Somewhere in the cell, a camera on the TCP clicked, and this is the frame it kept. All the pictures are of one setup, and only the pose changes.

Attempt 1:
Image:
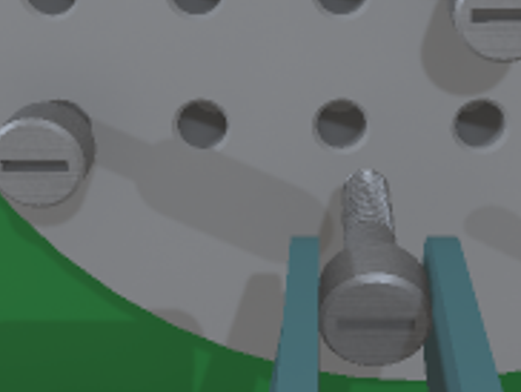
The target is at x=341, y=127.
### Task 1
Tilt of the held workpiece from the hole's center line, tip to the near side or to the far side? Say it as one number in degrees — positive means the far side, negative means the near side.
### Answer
-6

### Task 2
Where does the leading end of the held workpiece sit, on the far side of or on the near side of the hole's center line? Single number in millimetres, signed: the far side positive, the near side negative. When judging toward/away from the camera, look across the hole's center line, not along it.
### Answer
8

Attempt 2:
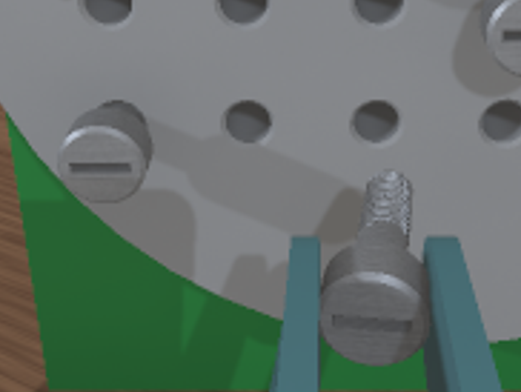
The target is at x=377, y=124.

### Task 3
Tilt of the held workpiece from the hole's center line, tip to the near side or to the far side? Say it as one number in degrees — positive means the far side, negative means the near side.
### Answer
1

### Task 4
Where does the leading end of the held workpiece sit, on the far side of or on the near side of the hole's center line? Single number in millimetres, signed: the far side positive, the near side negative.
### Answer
1

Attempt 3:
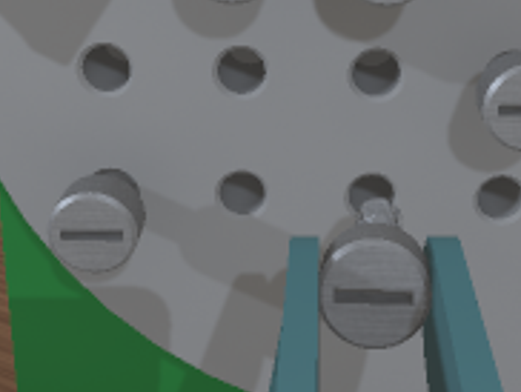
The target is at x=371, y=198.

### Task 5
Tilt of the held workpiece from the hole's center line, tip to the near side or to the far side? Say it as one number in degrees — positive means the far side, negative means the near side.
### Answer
11

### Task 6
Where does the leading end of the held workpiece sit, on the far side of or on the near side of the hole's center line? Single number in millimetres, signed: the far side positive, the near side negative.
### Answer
-4

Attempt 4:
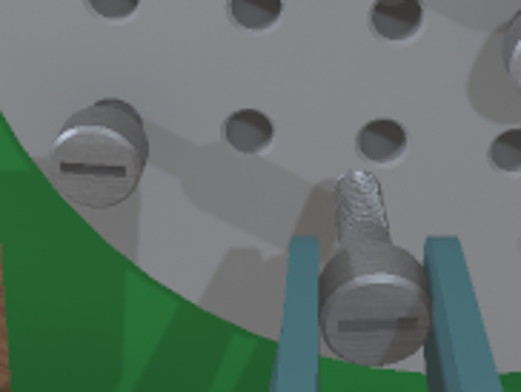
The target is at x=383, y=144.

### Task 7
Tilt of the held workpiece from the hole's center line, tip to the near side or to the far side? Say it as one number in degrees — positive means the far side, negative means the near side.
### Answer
0

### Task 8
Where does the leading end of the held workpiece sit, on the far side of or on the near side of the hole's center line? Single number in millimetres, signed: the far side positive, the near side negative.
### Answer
0

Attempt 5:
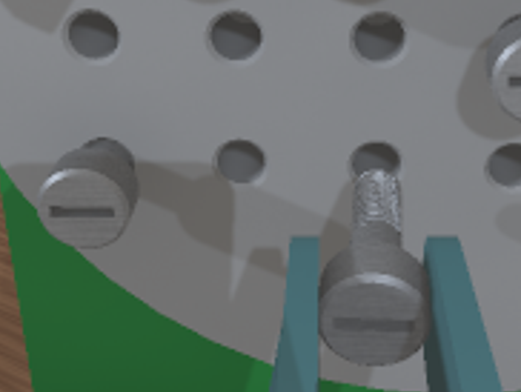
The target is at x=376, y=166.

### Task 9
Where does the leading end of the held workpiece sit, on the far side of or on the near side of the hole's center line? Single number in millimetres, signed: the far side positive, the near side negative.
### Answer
-2

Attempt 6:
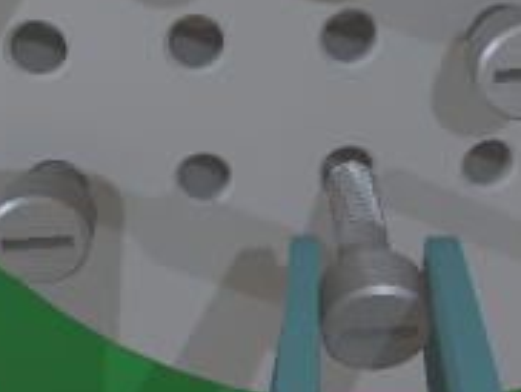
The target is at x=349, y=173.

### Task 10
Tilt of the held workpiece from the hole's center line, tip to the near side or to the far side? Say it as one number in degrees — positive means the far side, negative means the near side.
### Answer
-5

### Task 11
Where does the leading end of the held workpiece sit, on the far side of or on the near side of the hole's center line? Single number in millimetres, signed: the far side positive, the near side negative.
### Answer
0

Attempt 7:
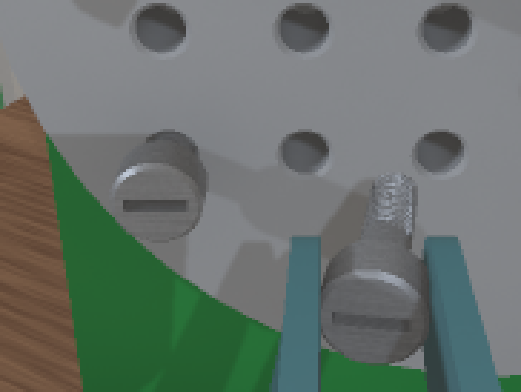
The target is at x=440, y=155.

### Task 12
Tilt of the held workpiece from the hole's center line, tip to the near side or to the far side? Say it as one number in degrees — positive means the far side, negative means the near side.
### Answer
4

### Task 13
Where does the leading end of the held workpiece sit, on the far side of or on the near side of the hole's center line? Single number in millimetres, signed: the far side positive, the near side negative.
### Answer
-2

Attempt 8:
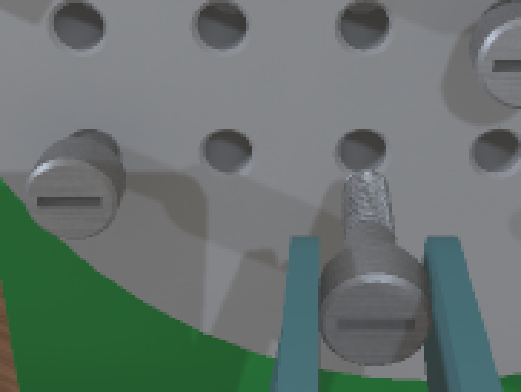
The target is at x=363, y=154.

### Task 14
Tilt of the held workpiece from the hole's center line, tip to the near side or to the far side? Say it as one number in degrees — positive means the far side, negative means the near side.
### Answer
0

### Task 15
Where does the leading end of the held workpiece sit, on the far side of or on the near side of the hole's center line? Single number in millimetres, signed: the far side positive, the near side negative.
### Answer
0
